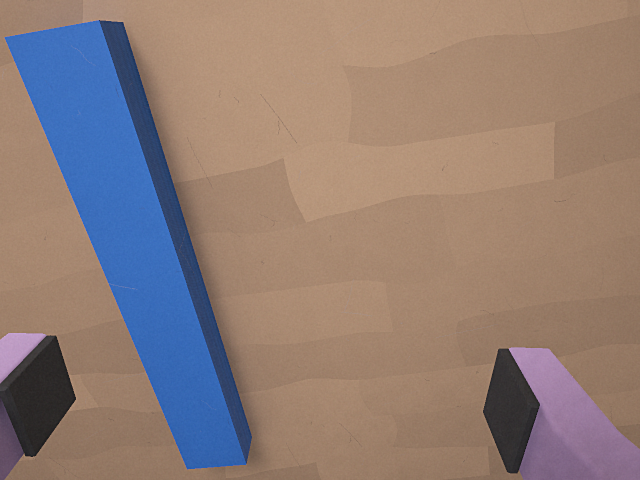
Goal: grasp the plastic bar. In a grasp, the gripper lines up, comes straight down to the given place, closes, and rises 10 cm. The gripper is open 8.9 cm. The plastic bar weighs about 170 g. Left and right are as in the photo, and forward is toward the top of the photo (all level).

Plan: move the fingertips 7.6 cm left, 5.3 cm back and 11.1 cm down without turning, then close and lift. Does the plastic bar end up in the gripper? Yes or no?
Yes
